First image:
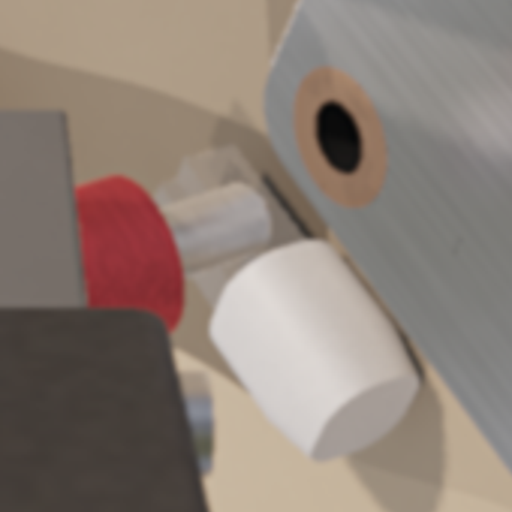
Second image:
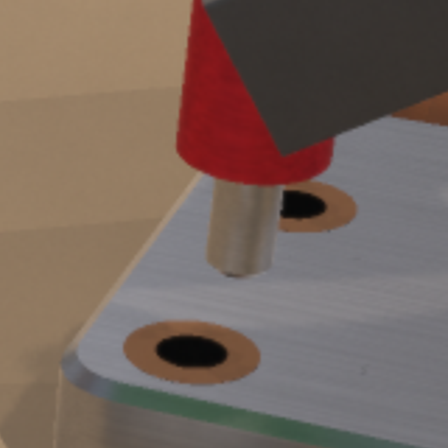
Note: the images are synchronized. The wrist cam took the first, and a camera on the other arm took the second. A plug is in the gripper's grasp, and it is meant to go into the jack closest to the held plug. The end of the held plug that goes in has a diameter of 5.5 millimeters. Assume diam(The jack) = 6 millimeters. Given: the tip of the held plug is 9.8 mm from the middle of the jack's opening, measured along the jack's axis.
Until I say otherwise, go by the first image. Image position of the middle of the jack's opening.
[338, 137]

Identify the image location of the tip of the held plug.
[255, 215]

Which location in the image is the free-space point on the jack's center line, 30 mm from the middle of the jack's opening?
[9, 231]

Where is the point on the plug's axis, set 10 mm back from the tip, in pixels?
[147, 252]

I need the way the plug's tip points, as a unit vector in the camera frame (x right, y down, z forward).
[0.87, -0.21, 0.45]

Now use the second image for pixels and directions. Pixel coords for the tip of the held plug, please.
[238, 267]

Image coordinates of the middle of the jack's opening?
[191, 352]

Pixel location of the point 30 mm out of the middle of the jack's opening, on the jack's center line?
[224, 31]

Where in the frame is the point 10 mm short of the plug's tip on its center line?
[251, 161]

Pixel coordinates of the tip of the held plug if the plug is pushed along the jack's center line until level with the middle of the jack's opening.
[227, 369]

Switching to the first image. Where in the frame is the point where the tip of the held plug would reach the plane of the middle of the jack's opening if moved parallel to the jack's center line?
[357, 184]

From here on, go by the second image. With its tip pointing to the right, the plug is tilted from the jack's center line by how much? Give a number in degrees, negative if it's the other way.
-1

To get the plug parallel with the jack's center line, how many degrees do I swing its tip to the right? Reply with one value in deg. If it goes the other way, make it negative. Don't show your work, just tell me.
1

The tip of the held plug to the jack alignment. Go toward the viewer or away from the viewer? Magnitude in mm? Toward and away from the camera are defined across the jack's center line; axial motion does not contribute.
2.5 mm away

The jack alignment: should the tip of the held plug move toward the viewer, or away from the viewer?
Away
